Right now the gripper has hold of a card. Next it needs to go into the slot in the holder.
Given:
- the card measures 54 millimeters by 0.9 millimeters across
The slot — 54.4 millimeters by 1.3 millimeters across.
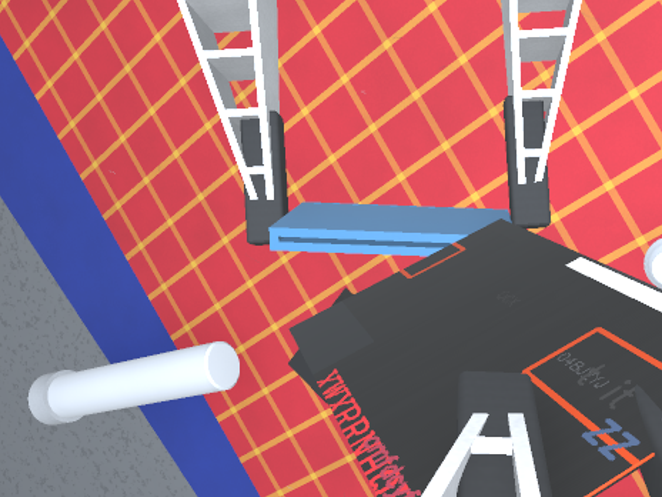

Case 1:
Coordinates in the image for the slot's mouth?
(393, 243)

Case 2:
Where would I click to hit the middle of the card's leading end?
(399, 272)

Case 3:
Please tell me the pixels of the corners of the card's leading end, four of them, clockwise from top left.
(294, 325), (495, 220), (496, 224), (296, 328)

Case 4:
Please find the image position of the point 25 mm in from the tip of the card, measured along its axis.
(440, 307)

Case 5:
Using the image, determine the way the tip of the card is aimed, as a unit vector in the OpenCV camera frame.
[-0.37, -0.29, 0.88]

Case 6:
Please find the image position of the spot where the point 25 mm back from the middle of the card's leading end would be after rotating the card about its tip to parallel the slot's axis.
(387, 307)

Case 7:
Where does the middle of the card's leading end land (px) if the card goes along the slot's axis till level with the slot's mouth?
(402, 261)

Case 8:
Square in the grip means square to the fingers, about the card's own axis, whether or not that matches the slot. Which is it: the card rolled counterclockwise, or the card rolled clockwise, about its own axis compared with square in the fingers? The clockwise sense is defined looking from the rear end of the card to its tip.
Counterclockwise

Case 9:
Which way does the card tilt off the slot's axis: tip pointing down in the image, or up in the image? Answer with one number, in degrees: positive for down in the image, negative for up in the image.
-1.3

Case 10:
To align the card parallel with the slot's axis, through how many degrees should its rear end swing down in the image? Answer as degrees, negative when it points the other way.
-1.3

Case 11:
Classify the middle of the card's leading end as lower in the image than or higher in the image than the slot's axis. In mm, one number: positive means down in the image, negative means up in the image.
4

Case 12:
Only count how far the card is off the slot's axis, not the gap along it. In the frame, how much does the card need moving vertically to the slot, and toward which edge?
4 mm, toward the top edge

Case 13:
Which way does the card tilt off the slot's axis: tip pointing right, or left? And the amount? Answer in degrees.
Left, 23.2 deg

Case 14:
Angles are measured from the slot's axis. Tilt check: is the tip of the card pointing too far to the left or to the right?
left

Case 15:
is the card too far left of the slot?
no

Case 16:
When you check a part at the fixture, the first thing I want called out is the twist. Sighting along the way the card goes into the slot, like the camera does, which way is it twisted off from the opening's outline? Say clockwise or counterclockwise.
counterclockwise

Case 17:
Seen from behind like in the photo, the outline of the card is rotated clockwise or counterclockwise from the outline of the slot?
counterclockwise
